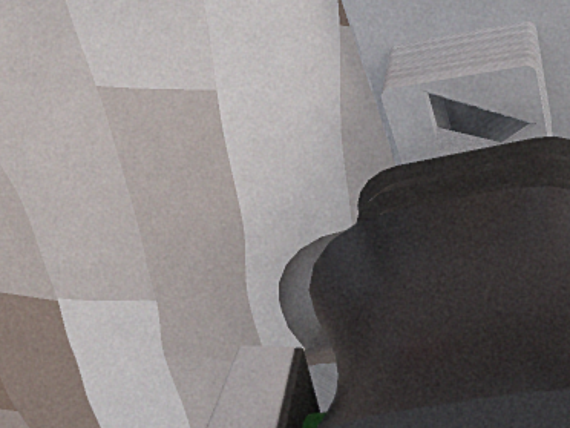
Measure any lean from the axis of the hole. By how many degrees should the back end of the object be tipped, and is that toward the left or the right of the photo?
4°, toward the left.
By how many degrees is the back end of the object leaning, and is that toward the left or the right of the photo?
4°, toward the right.
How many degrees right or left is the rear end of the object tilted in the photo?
4° right.
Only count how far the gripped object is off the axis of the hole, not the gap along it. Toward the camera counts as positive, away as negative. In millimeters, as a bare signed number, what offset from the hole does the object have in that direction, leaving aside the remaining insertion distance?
1
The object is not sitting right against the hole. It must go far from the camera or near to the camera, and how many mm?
Far from the camera, by 1 mm.
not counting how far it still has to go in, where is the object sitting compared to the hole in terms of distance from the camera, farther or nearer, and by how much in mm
nearer, 1 mm
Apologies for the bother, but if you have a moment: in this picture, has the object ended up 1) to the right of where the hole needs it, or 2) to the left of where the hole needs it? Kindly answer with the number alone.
1
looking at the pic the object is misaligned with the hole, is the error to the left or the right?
to the right
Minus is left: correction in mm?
-2 mm
